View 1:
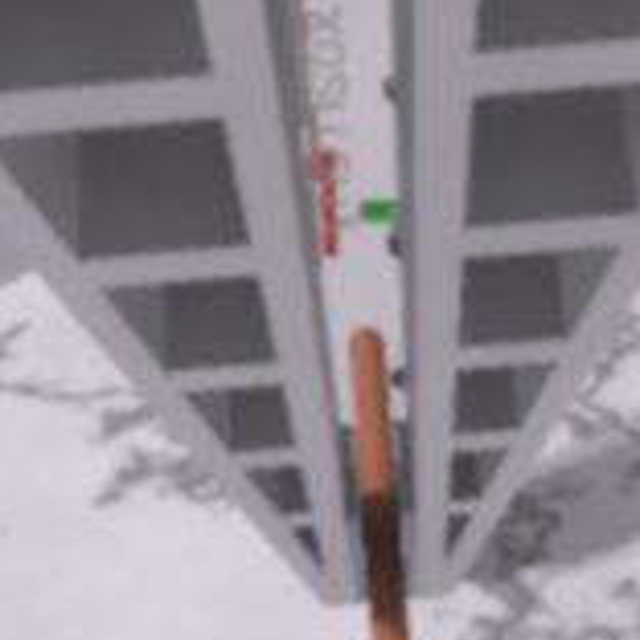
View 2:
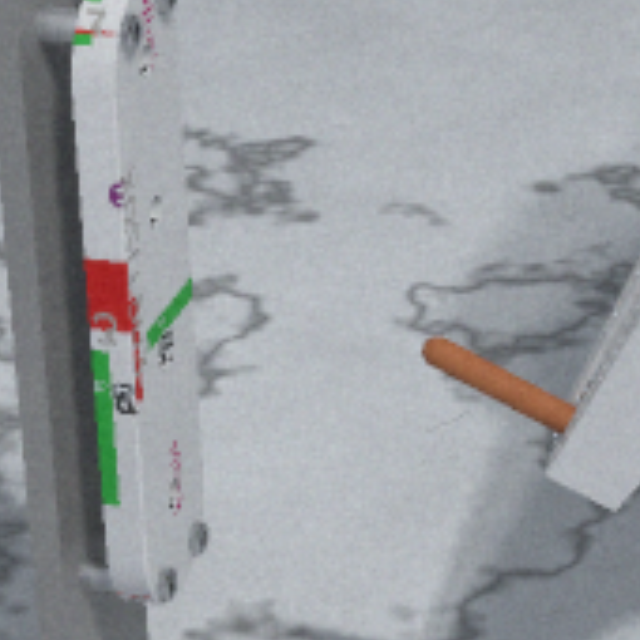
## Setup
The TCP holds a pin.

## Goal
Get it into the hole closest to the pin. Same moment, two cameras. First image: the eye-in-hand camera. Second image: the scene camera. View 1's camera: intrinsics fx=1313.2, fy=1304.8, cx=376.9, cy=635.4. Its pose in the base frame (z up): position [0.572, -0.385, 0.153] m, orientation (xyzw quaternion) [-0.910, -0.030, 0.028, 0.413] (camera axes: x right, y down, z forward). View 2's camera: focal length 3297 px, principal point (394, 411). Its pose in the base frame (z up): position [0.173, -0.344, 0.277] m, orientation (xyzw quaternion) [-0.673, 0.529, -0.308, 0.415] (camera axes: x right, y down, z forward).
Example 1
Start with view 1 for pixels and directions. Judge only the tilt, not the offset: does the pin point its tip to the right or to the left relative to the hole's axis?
Left

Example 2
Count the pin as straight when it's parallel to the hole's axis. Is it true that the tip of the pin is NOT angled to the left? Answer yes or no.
no

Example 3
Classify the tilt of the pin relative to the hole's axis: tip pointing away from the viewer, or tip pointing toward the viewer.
Toward

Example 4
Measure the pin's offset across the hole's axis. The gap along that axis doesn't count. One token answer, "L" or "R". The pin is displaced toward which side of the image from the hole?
L

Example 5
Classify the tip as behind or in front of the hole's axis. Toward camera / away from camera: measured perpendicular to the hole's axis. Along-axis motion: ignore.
In front

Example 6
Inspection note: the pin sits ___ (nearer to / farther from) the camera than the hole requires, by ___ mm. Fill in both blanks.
Nearer to, 6 mm
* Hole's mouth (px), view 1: (402, 245)
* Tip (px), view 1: (365, 329)
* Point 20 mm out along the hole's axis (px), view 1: (387, 309)
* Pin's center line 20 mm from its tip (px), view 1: (377, 480)
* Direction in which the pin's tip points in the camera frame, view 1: [-0.07, -0.94, 0.33]
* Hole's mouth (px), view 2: (165, 355)
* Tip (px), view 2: (424, 344)
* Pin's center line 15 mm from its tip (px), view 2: (521, 395)
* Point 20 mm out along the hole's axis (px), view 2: (302, 371)
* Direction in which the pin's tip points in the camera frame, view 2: [-0.88, -0.46, -0.14]
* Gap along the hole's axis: 38 mm
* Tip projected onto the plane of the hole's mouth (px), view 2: (160, 315)
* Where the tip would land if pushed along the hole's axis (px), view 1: (397, 201)
